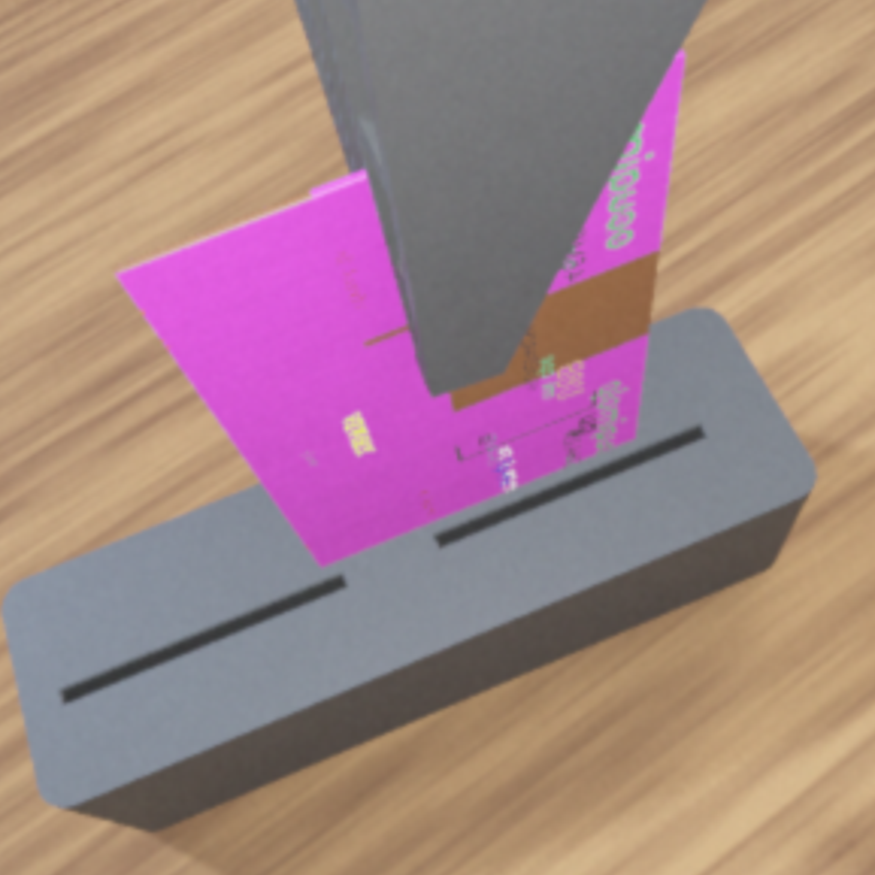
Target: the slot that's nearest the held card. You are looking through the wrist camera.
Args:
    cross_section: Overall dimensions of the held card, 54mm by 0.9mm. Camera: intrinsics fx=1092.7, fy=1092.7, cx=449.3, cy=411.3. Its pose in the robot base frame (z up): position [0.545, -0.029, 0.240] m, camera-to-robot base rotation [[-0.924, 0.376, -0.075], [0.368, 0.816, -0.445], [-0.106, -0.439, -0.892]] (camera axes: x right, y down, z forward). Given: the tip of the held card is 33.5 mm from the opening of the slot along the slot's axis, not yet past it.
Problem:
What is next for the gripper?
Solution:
Move the held card 16 mm right and 15 mm to the far side. Then guide it straight in.
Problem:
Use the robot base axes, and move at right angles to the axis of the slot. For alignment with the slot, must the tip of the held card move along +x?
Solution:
No
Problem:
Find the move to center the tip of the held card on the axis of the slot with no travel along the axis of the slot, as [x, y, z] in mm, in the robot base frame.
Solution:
[-20.0, -8.9, 0.0]
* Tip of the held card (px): (478, 500)
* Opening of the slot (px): (571, 485)
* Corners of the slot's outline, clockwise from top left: (434, 535), (700, 424), (707, 435), (439, 547)
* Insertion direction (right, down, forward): [0.11, 0.44, 0.89]
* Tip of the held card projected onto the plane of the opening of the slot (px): (493, 566)
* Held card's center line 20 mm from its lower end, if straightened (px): (467, 449)
